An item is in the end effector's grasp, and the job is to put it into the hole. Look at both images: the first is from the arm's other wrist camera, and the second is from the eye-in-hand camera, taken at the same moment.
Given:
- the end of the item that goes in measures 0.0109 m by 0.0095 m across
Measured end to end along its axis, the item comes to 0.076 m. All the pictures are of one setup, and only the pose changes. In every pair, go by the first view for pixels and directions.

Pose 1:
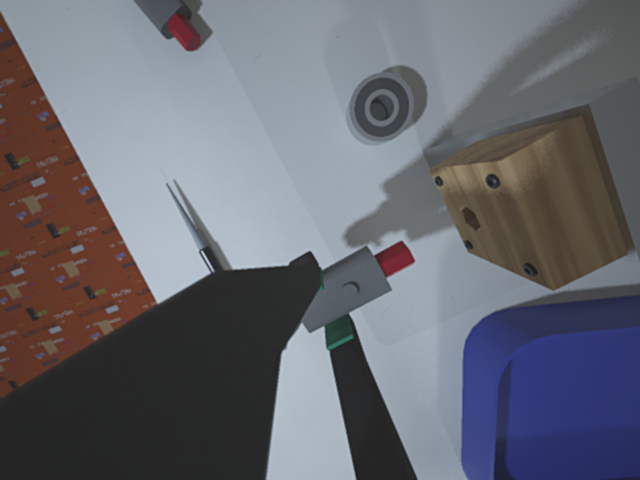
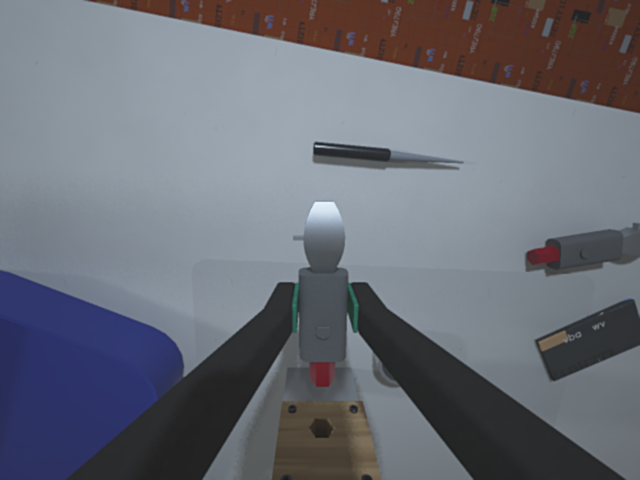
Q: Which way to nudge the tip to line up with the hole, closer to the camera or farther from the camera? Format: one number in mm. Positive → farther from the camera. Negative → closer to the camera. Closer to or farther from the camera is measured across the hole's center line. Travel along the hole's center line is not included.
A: 0.0
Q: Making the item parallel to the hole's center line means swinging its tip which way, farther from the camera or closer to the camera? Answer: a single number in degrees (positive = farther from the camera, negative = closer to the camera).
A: 0.0
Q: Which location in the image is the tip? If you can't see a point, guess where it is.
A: [408, 251]
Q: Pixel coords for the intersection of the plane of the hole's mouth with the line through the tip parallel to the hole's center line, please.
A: [469, 218]

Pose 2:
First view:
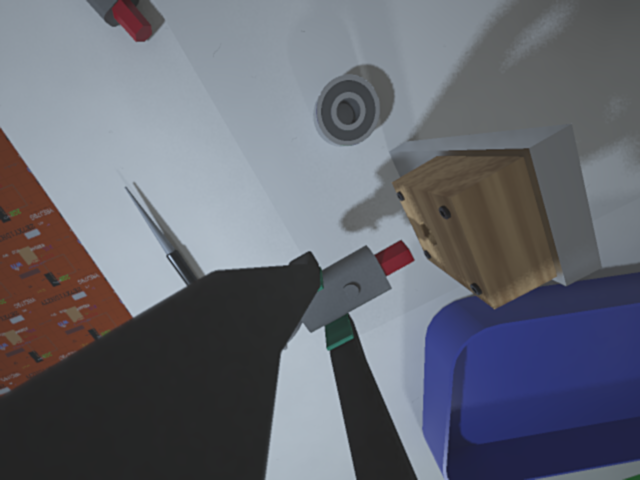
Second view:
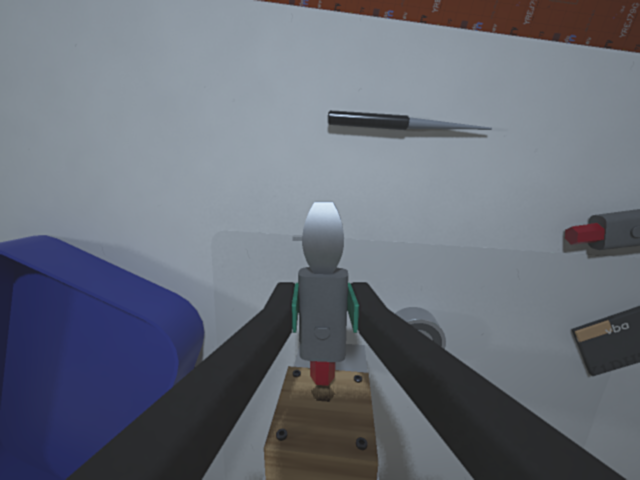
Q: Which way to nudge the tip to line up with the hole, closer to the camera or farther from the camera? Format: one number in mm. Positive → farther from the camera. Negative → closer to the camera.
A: +2.7
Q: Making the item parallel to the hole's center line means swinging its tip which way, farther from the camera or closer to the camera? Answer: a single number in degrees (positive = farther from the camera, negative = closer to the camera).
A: 0.0
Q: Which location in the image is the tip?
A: [407, 250]
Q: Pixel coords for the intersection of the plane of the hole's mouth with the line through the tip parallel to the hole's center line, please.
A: [432, 236]

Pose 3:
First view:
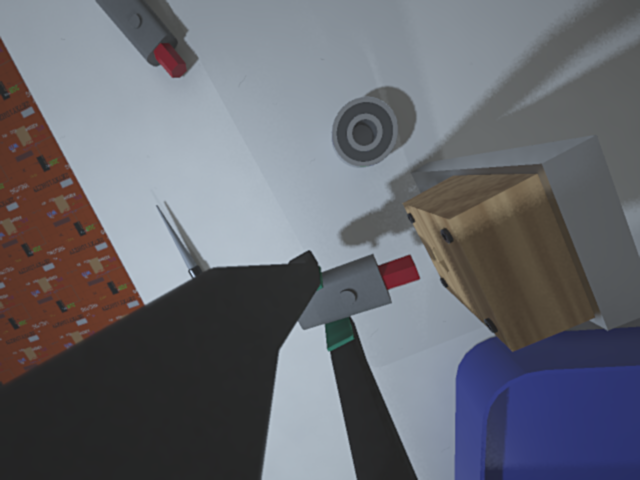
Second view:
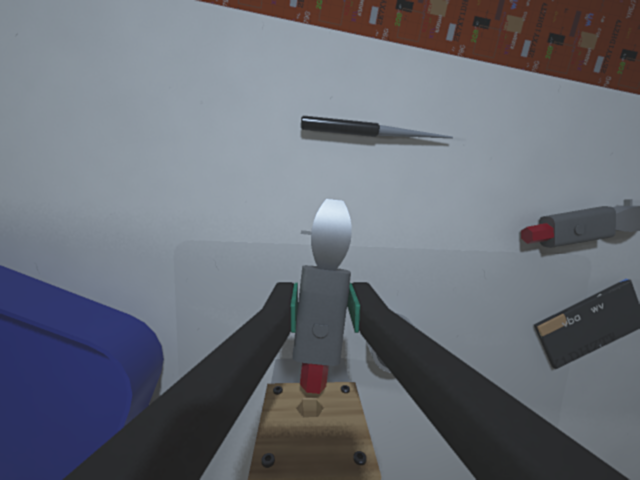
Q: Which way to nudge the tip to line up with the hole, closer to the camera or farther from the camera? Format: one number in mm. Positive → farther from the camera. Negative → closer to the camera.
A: -0.4
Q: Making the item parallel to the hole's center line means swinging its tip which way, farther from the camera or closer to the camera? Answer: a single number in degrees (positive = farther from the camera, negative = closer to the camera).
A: +2.4
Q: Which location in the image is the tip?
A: [415, 267]
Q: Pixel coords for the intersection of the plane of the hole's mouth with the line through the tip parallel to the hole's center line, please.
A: [437, 256]

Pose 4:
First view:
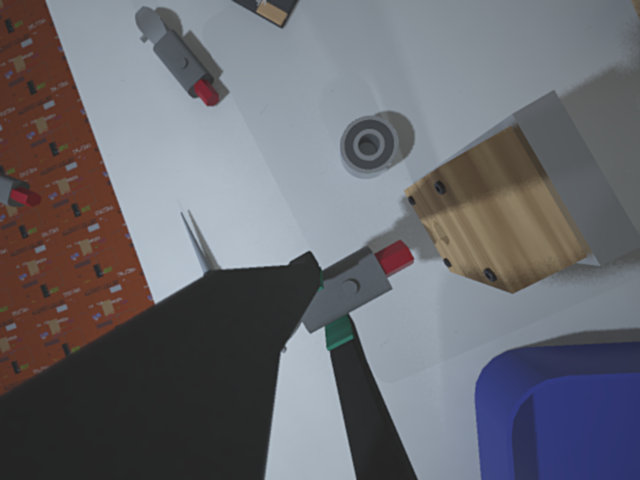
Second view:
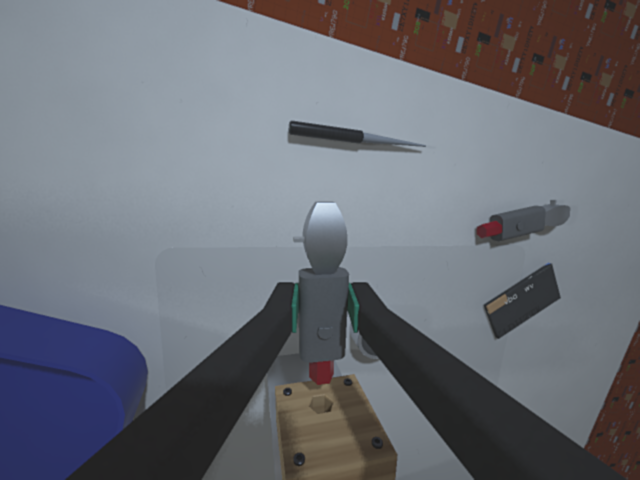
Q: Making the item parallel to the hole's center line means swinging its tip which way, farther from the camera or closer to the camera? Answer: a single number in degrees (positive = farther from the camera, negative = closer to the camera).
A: -2.5
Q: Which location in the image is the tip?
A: [407, 251]
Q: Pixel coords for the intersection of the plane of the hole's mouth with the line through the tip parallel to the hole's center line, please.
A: [440, 233]

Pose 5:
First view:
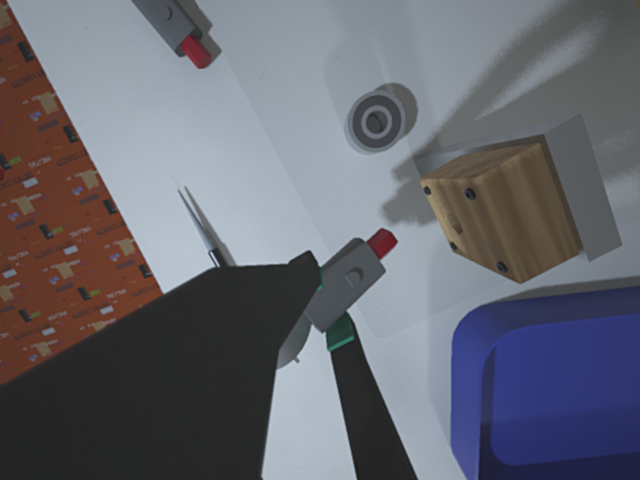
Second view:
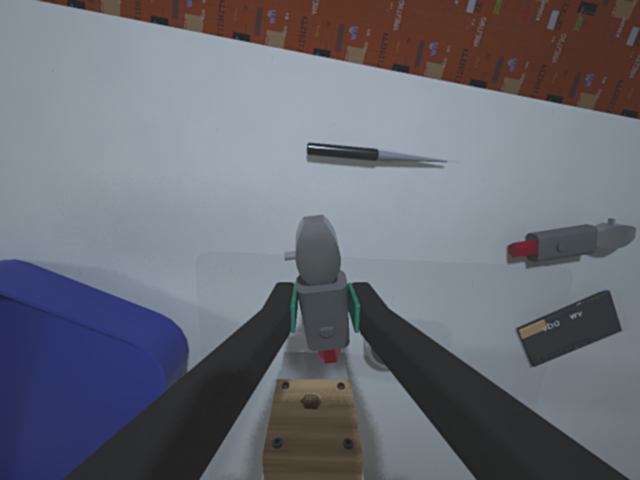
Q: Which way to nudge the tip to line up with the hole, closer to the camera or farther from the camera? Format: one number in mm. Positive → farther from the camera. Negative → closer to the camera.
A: +3.1
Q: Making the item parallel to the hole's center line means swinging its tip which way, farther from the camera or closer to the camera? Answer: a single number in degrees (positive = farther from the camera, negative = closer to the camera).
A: -18.4
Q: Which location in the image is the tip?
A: [388, 236]
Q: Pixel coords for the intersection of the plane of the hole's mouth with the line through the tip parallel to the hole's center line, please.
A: [445, 205]
